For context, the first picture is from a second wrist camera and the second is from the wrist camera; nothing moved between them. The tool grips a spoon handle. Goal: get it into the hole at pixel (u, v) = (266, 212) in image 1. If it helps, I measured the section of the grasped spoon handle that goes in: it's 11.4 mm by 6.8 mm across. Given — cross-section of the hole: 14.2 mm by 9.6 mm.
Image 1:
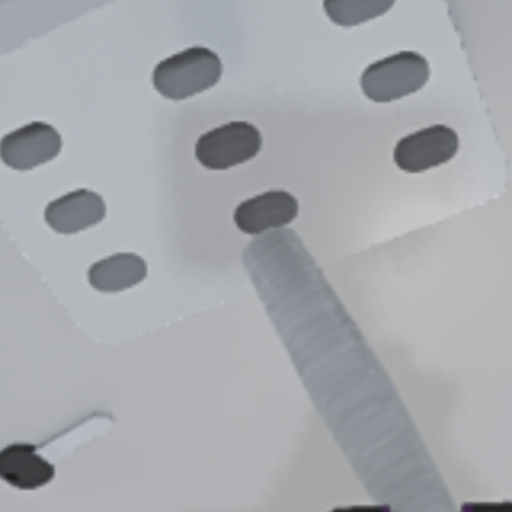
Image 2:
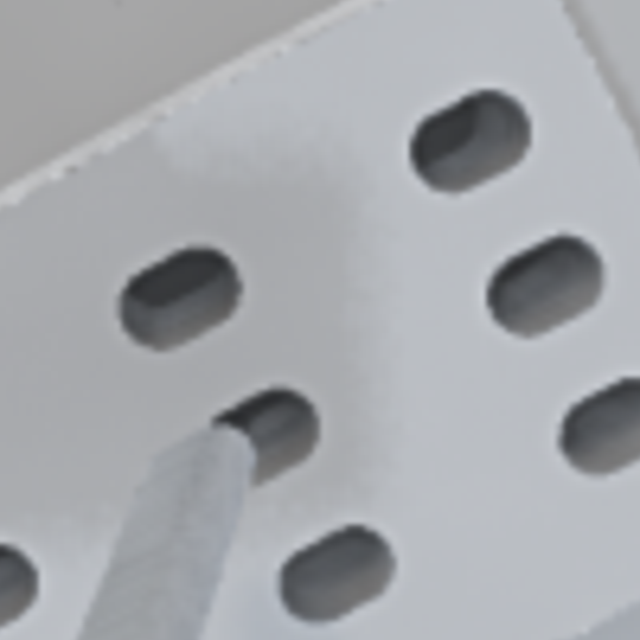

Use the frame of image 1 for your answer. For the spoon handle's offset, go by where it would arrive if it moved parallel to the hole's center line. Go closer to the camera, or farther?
Farther.

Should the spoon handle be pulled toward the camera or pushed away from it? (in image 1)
pushed

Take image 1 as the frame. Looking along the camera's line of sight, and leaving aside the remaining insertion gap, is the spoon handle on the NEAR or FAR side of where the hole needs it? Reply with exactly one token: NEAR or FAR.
NEAR

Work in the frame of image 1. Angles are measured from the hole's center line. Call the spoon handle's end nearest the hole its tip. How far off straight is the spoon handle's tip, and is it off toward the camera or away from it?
11°, away from the camera

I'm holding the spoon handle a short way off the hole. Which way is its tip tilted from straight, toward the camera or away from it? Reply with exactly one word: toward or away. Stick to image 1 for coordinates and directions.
away

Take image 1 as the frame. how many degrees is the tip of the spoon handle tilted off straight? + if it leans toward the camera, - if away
-11°

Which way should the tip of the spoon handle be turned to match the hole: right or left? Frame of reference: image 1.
Right

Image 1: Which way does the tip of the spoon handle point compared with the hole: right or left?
Left
